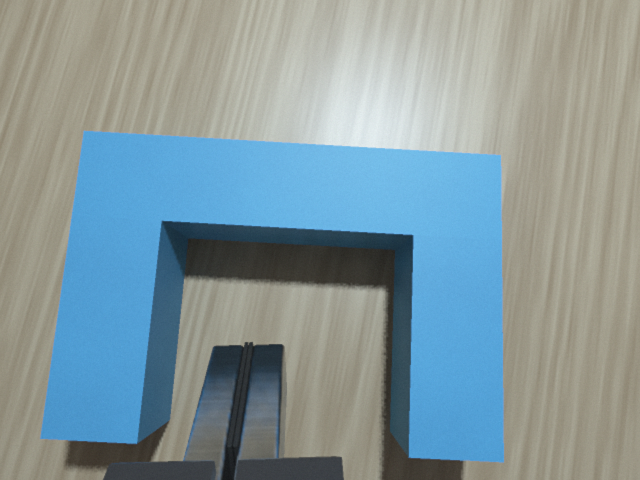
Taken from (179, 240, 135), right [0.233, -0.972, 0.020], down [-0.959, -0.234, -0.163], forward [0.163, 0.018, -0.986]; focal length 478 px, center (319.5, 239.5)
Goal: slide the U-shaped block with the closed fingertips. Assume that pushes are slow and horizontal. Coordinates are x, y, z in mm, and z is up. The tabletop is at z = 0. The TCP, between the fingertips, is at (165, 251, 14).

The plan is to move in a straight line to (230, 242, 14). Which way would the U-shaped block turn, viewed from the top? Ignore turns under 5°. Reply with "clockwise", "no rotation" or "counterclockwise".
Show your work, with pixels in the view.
The push goes from (251, 365) to (347, 127).
In the view, it goes mostly up.
The center of mass is at (288, 263).
The push's line passes through the center of mass.
Pushing up, through the center of mass, slides it with almost no turn.
Answer: no rotation
